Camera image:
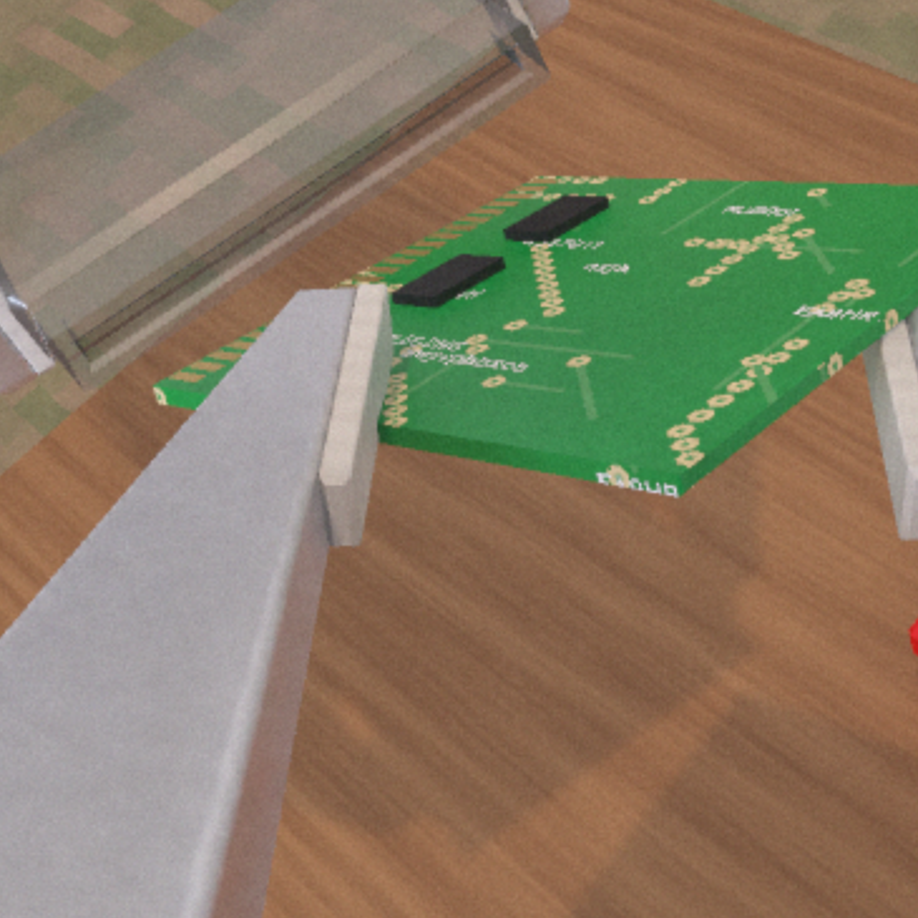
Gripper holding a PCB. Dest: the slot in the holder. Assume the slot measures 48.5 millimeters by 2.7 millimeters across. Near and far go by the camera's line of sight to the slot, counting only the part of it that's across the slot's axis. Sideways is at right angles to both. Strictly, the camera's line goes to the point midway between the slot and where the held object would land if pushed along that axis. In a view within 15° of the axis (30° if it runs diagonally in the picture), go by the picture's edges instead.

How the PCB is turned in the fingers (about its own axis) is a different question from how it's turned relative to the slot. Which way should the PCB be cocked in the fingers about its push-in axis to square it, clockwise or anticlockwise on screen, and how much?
clockwise, 17°

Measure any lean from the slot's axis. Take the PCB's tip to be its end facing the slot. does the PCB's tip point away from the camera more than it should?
yes

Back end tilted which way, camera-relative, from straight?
Toward the camera.

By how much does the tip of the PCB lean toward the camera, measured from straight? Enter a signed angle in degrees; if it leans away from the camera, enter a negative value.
-3°

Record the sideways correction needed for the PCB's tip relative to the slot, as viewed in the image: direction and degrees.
Right, 28°

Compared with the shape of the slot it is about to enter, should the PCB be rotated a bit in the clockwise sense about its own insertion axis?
No

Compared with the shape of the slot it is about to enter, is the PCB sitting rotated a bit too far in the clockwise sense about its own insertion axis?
Yes

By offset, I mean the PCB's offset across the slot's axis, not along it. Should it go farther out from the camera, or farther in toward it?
Farther in toward the camera, 2.4 mm.
